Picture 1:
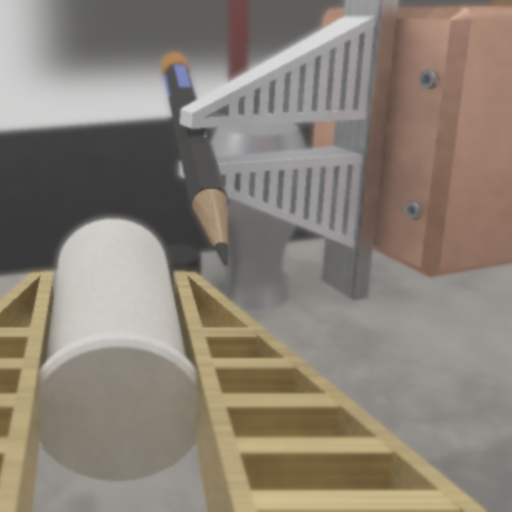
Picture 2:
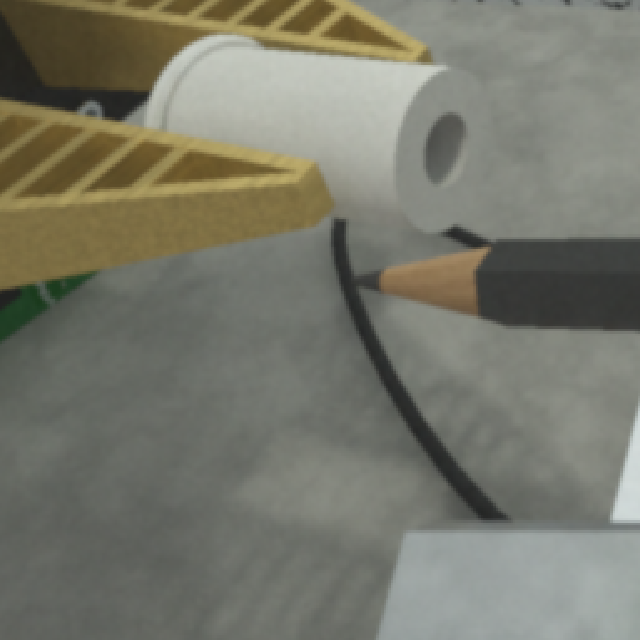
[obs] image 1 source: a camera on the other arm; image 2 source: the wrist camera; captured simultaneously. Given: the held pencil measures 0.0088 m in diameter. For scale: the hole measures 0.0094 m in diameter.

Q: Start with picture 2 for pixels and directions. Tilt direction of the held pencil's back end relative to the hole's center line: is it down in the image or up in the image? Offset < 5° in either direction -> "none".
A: Up
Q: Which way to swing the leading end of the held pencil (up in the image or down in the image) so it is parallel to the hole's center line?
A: Up
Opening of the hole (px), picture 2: (447, 149)
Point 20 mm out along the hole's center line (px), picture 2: (590, 168)
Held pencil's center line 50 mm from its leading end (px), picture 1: (192, 134)
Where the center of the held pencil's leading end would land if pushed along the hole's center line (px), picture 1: (227, 268)
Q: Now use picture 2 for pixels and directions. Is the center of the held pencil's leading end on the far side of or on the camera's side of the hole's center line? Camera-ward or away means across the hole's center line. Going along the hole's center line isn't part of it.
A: Camera's side
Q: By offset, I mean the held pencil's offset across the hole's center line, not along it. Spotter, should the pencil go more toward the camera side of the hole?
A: No
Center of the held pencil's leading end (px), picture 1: (225, 263)
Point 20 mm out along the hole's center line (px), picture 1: (110, 220)
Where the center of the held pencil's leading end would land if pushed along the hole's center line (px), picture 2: (341, 278)
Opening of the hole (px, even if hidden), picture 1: (112, 267)
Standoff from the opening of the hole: 2 mm
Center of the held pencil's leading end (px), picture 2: (353, 280)
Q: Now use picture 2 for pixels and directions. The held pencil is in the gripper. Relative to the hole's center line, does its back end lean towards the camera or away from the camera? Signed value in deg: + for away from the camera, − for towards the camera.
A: -8.6
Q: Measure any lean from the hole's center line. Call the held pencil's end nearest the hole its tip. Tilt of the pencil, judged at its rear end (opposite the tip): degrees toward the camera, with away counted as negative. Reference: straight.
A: 8.6°
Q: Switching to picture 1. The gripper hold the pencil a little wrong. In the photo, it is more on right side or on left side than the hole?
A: Right side
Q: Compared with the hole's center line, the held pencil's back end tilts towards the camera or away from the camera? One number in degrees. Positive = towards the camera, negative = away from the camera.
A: 11.0
